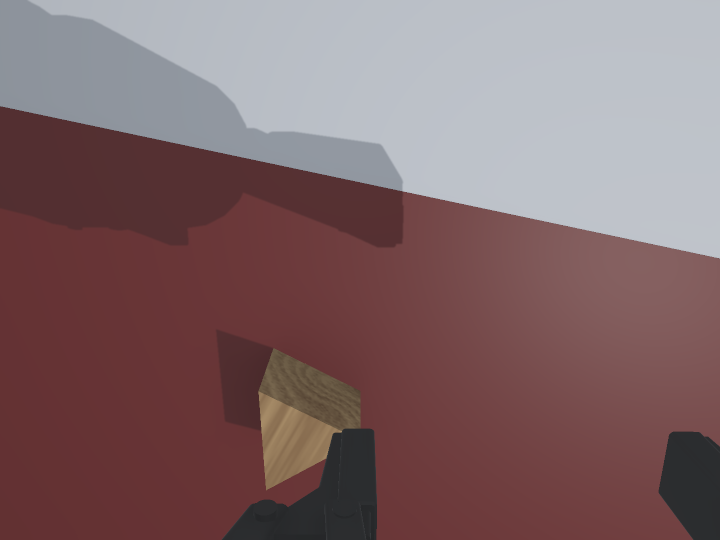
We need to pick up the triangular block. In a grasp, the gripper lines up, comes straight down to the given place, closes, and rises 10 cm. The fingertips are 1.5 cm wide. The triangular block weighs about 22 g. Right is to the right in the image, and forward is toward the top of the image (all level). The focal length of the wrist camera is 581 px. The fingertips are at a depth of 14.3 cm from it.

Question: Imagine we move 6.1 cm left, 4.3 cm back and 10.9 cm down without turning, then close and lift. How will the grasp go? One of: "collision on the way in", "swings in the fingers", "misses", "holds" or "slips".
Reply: holds

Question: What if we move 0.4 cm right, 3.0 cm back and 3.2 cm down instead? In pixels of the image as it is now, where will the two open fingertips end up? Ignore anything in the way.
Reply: (383, 479) and (610, 481)

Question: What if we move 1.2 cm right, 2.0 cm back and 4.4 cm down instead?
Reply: (408, 432) and (624, 434)

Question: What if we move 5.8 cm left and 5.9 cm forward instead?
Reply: (109, 224) and (437, 227)

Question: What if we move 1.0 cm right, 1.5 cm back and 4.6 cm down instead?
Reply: (402, 414) and (618, 416)

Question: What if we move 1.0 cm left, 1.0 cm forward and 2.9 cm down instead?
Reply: (338, 369) and (584, 371)

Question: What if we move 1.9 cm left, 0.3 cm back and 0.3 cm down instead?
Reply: (299, 461) and (579, 464)

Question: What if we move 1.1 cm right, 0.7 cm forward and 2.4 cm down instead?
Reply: (412, 387) and (665, 390)

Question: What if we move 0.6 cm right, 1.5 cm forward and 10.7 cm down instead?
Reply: (382, 272) and (553, 274)
